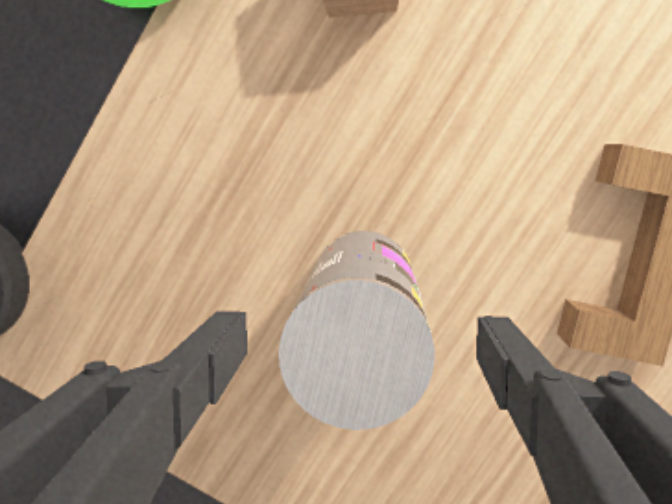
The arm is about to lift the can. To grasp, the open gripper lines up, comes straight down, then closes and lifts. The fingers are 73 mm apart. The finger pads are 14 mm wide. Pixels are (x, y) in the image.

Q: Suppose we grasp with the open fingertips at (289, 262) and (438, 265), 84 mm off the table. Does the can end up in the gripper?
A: No
